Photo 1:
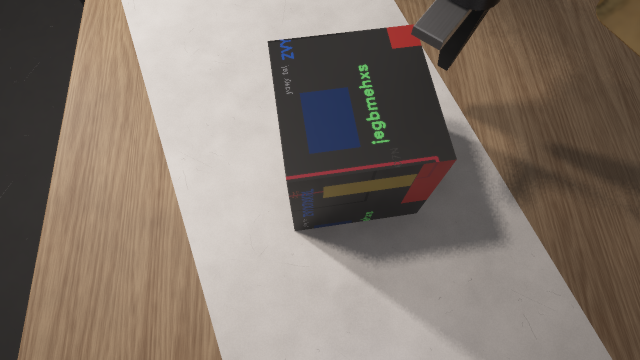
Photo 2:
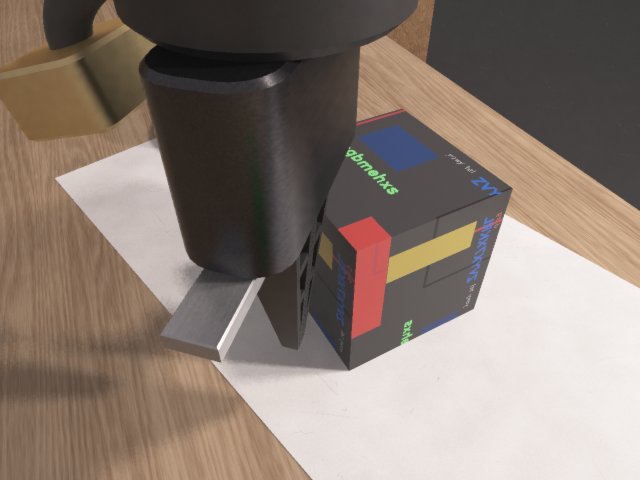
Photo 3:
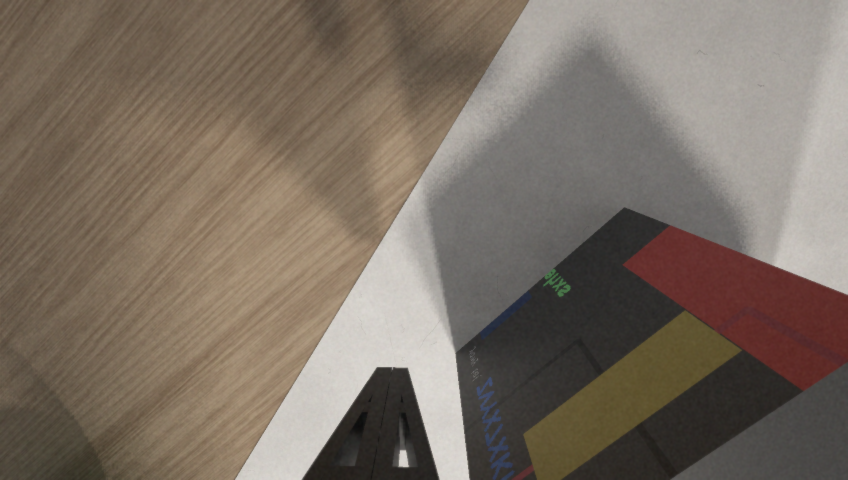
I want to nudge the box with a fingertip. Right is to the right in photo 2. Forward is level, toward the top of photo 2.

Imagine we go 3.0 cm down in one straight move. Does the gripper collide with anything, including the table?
No
